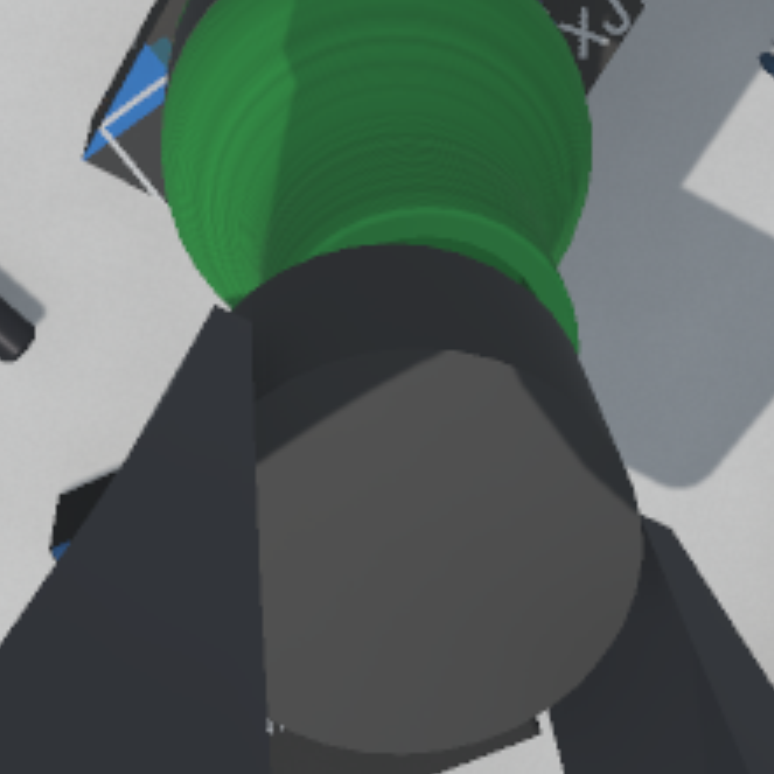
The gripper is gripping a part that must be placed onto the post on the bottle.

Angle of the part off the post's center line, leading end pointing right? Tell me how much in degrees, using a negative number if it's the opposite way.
0
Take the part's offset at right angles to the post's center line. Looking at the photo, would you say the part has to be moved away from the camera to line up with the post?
Yes
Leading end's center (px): [384, 433]
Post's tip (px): [421, 358]
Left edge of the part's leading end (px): [183, 472]
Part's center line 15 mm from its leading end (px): [403, 543]
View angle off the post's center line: 25 deg
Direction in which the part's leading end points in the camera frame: [0.01, -0.41, 0.91]
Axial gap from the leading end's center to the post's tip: 17 mm
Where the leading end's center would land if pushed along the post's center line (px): [368, 336]
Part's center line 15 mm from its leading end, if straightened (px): [402, 542]
